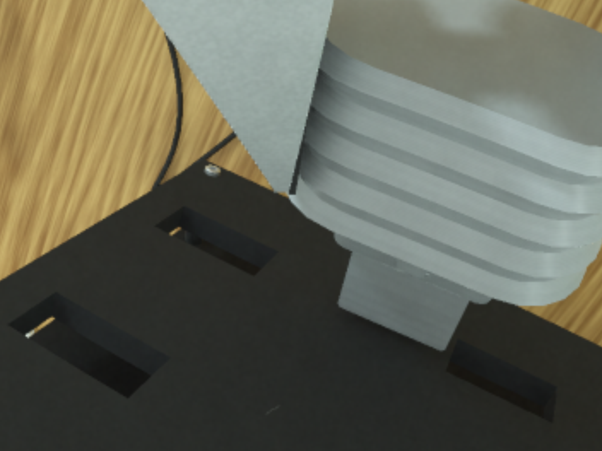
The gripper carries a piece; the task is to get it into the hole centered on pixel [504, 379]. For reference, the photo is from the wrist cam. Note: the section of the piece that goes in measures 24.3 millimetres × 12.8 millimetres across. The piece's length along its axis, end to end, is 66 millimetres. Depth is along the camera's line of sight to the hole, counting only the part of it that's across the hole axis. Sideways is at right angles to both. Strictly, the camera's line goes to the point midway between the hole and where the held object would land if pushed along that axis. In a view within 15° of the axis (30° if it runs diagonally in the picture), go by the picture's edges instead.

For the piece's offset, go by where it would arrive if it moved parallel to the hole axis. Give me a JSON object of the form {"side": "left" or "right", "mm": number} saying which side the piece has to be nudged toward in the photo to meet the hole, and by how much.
{"side": "right", "mm": 27.3}

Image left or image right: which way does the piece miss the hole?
Image left

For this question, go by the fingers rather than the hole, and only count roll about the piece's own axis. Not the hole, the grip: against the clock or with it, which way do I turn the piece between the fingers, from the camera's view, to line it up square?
against

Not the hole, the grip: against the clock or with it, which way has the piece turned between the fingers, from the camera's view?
with

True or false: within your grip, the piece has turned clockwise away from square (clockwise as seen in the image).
True

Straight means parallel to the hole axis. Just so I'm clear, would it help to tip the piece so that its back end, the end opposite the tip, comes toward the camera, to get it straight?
No
